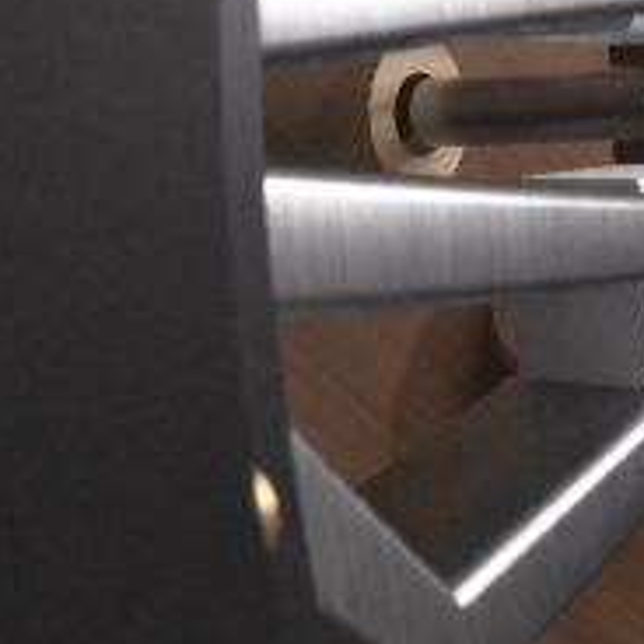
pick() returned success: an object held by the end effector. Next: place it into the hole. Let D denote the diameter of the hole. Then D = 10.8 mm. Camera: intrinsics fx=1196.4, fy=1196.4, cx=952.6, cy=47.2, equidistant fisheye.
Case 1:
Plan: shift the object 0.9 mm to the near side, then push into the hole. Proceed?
Yes. It's already straight, so go ahead.
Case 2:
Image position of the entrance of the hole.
[420, 114]
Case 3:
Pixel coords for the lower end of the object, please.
[425, 113]
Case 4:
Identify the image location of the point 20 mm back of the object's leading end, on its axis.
[554, 108]
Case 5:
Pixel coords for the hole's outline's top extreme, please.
[419, 71]
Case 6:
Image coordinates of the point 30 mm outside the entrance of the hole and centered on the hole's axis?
[621, 107]
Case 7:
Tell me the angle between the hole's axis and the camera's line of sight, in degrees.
51°
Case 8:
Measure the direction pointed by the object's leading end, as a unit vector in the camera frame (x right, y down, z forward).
[-0.97, 0.05, 0.23]
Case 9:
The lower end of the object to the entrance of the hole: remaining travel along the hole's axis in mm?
0.1 mm
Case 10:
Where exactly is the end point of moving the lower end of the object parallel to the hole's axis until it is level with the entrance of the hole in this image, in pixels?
[424, 113]
